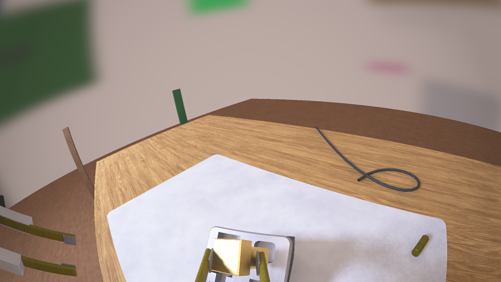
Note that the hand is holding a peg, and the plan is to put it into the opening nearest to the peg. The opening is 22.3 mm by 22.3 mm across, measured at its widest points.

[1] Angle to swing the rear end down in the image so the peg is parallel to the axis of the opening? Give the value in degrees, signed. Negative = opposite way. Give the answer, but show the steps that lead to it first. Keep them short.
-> Leading end at [259, 257]
30 mm back along its center line: [238, 257]
If it were straight, that would be at [250, 259]
The difference has a component of 2.1 px up in the image
At about 1.2 px/mm, that's 2.1 / 1.2 = 1.8 mm
Its rear end leans asin(1.8 / 30) = 3° that way, so its leading end points down in the image
Answer: 3
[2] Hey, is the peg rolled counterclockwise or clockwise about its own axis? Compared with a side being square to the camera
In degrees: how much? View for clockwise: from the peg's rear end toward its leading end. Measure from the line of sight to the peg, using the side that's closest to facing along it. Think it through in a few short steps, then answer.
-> Across its leading end, its midline runs from [259, 267] to [260, 248]
Square to the camera, that would run from [259, 267] to [259, 248]
So it's rolled about 2° clockwise
Answer: clockwise, 2°
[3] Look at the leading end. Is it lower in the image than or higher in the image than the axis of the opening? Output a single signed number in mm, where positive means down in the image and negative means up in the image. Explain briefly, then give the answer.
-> Leading end at [259, 257], opening at [263, 252]
Gap along the axis ≈ 15.2 mm
Pushed straight in, it lands at [263, 257]
Its miss has a component of 5.0 px down in the image
Scale that way ≈ 0.94 px/mm
Offset = 5.0 / 0.94 = 5.3 mm
Answer: 5.3
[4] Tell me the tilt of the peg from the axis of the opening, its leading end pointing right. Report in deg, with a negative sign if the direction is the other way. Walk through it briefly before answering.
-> Leading end at [259, 257]
30 mm back along its center line: [238, 257]
If it were straight, that would be at [250, 259]
The difference has a component of 12.4 px left
At about 1.23 px/mm, that's 12.4 / 1.23 = 10.1 mm
Its rear end leans asin(10.1 / 30) = 20° that way, so its leading end points right
Answer: 20
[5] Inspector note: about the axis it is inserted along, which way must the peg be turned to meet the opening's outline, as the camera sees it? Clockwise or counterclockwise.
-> clockwise
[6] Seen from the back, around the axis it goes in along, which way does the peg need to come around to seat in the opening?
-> Clockwise
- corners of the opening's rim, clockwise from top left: [254, 240], [276, 242], [273, 263], [251, 260]
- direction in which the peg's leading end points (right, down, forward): [0.59, 0.51, 0.63]
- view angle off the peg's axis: 33°
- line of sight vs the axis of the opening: 12°
